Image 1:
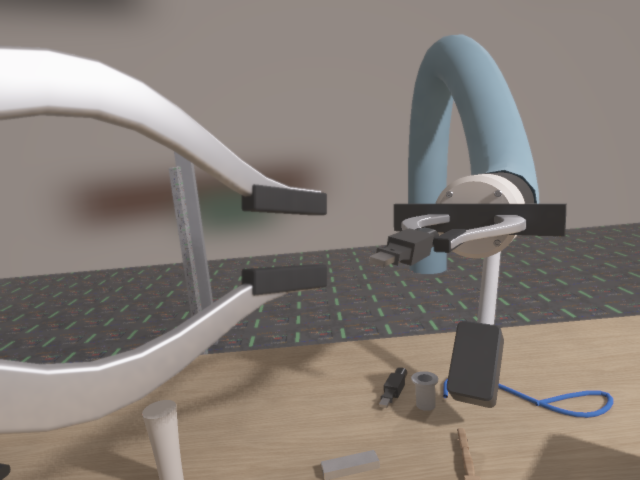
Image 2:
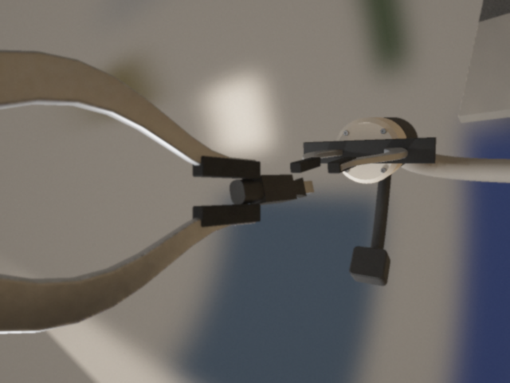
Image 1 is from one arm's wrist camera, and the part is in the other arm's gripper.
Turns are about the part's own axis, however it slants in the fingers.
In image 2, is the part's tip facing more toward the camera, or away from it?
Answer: Away
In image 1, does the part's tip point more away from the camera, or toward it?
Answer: Toward
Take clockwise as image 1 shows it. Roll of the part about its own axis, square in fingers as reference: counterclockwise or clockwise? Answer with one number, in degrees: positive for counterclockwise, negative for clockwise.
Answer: -12
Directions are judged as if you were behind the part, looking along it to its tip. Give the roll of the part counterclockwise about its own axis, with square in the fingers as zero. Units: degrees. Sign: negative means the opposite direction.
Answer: 12
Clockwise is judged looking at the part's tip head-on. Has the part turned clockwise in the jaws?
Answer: Yes
